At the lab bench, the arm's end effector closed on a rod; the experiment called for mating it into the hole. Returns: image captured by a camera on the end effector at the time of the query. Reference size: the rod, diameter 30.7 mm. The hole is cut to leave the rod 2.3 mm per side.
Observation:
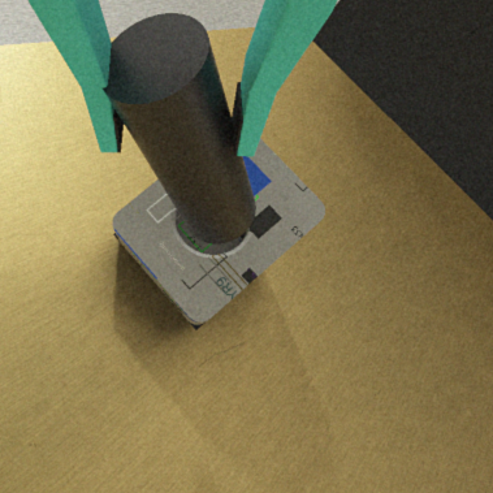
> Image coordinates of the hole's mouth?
(213, 216)
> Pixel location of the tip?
(219, 211)
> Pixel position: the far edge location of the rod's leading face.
(231, 180)
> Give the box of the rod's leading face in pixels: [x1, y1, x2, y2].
[185, 180, 255, 243]
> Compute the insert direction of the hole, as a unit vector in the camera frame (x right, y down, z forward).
[-0.01, 0.19, 0.98]
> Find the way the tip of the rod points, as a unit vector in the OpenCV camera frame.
[0.29, 0.38, 0.88]
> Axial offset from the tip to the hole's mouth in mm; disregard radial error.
16.6 mm
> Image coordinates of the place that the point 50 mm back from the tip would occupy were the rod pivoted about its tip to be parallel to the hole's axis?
(236, 163)
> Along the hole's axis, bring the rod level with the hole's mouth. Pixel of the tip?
(216, 221)
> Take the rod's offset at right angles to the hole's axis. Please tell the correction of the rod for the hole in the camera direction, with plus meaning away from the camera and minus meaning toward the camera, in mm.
+1.9 mm
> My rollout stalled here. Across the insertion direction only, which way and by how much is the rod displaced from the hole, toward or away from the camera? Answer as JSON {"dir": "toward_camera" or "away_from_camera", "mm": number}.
{"dir": "toward_camera", "mm": 1.9}
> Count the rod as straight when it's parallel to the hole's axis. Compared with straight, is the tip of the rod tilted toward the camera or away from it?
The tip is tilted 6° toward the camera.
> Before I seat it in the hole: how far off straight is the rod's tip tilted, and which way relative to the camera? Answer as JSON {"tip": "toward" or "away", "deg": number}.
{"tip": "toward", "deg": 6}
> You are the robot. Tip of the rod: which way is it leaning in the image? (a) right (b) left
a
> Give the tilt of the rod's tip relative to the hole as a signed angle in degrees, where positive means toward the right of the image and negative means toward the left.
+21°
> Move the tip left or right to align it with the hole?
left
